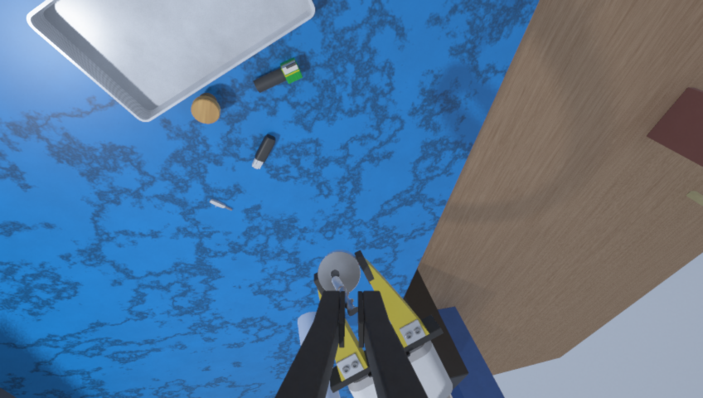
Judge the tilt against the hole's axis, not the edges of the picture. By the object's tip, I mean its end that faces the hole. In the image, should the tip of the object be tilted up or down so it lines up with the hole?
down

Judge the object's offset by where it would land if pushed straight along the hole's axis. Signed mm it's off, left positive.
-1 mm

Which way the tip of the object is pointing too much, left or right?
It points too much to the left.

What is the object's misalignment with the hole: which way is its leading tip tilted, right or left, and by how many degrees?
Left, 9.6 degrees

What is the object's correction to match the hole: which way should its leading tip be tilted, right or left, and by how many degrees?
Right, 9.6 degrees
